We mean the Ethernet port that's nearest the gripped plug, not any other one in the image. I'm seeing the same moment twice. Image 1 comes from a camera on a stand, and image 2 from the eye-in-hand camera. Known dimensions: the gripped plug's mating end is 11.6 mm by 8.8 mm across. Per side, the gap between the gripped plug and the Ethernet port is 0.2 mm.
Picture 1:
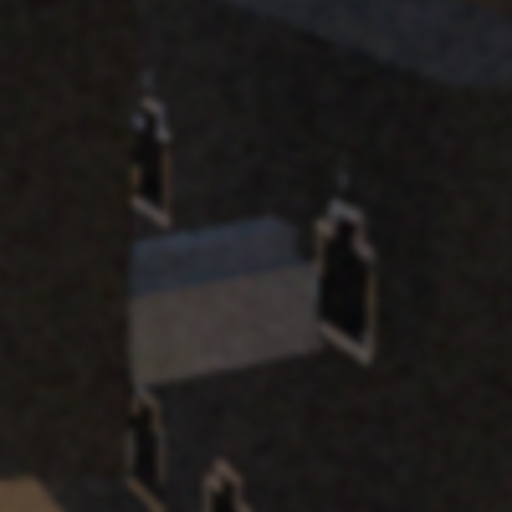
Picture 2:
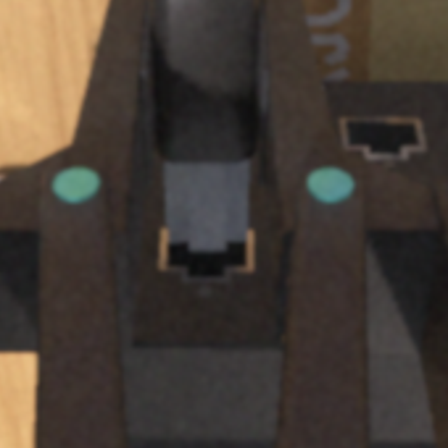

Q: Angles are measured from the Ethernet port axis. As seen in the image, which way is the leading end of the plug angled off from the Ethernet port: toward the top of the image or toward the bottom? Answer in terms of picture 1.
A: top
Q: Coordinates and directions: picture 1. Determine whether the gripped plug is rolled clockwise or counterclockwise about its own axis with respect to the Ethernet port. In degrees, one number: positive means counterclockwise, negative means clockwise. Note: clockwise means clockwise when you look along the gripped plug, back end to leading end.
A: 1
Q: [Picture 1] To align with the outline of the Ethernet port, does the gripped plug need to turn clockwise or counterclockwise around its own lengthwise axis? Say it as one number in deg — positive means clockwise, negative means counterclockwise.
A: 1
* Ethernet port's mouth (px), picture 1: (343, 290)
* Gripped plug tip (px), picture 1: (293, 292)
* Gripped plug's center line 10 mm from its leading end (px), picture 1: (168, 316)
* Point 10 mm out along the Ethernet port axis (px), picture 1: (218, 292)
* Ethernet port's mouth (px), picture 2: (206, 250)
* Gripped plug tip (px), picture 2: (207, 230)
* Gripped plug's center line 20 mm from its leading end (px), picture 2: (205, 109)
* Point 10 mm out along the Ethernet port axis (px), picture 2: (206, 199)
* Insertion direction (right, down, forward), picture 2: [0.00, 0.83, 0.56]
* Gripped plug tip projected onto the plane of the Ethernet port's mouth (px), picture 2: (207, 249)
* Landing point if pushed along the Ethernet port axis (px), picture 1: (342, 291)
